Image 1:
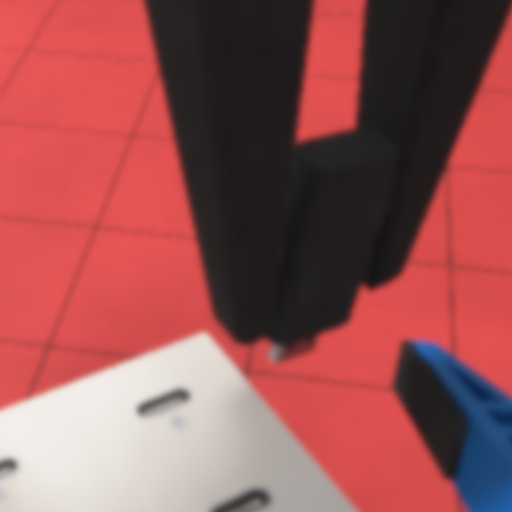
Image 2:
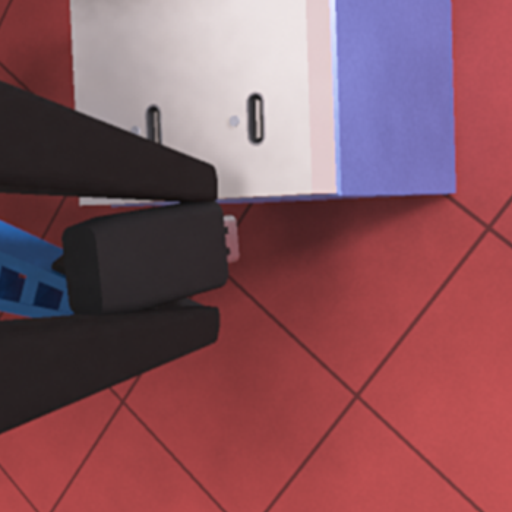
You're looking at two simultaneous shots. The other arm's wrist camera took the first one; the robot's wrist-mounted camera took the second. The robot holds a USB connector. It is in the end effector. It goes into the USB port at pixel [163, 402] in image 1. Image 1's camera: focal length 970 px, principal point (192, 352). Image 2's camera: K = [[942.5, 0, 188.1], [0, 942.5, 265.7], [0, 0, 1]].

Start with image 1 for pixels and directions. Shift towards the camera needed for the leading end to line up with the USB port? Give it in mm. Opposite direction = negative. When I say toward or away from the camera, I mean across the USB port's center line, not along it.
+9
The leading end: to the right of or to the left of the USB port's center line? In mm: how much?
19 mm right
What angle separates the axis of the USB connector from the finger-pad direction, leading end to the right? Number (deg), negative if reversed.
-8
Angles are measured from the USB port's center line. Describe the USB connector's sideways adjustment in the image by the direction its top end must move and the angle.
Left, 6°
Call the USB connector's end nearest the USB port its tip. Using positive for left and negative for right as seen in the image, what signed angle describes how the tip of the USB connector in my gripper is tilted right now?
6°
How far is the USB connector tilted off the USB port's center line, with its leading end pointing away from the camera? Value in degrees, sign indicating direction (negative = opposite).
+1
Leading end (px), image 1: (291, 353)
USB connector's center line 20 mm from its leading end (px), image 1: (318, 254)
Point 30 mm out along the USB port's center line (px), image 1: (159, 247)
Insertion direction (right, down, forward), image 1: [-0.01, 0.72, 0.70]
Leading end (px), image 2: (232, 238)
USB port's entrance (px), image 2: (255, 118)
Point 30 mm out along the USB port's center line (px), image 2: (155, 107)
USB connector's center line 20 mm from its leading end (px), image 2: (160, 254)
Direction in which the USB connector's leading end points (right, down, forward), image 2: [0.62, -0.15, 0.77]
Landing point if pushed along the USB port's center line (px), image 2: (243, 237)
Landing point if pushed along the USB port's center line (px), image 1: (290, 369)
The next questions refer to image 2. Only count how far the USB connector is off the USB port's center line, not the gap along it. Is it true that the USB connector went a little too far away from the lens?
Yes
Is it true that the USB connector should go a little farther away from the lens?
No
